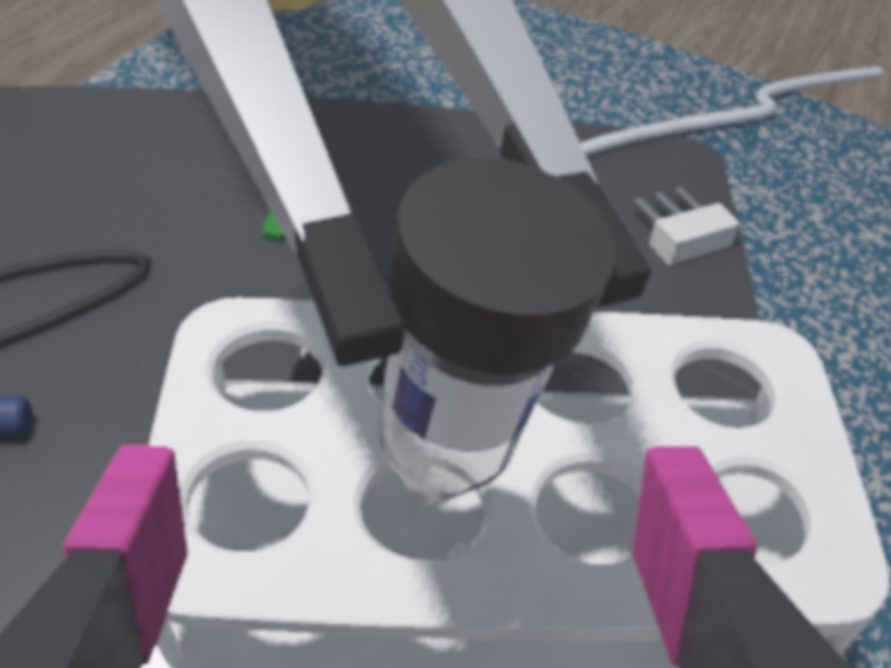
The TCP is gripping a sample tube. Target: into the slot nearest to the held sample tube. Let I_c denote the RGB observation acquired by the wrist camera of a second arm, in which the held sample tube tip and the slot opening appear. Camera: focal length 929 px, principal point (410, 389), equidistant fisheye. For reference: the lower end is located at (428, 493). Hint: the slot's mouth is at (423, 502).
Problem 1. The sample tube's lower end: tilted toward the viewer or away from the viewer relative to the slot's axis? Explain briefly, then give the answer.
Lower end at (428, 493)
50 mm back along its center line: (474, 343)
If it were straight, that would be at (443, 321)
The difference has a component of 17.1 px toward the viewer
At about 4.29 px/mm, that's 17.1 / 4.29 = 4.0 mm
Its top leans asin(4.0 / 50) = 5° that way, so its lower end points away from the viewer
Final answer: Away
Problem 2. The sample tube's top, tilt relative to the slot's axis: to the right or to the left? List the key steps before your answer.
Lower end at (428, 493)
50 mm back along its center line: (474, 343)
If it were straight, that would be at (443, 321)
The difference has a component of 32.1 px to the right
At about 6.06 px/mm, that's 32.1 / 6.06 = 5.3 mm
Its top leans asin(5.3 / 50) = 6° that way, so its lower end points to the left
Final answer: Right
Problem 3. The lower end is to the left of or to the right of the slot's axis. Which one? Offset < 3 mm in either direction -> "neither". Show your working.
Lower end at (428, 493), slot at (423, 502)
Gap along the axis ≈ 5.6 mm
Pushed straight in, it lands at (426, 508)
Its miss has a component of 3.8 px to the right
Scale that way ≈ 4.7 px/mm
Offset = 3.8 / 4.7 = 0.8 mm
Final answer: neither
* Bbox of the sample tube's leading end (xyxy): [412, 479, 443, 507]
